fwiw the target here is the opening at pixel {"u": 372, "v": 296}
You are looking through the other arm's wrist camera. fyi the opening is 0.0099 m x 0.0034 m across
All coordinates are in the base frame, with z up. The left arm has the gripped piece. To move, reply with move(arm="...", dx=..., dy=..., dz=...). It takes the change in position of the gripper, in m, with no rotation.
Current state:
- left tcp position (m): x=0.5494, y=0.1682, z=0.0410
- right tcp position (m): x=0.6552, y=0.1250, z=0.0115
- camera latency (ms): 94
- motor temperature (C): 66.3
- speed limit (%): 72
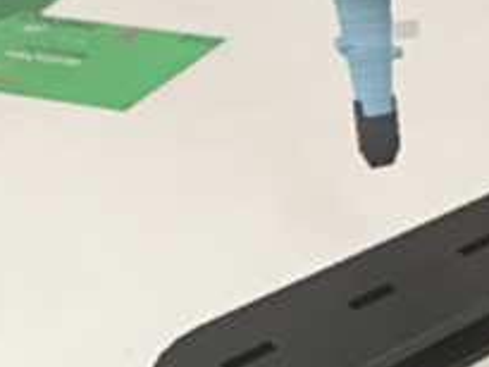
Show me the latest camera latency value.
94 ms

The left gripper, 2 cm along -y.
move(arm="left", dx=0.0000, dy=-0.0200, dz=0.0000)

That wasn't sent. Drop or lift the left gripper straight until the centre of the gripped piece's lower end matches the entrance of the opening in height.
move(arm="left", dx=0.0000, dy=0.0000, dz=-0.0134)
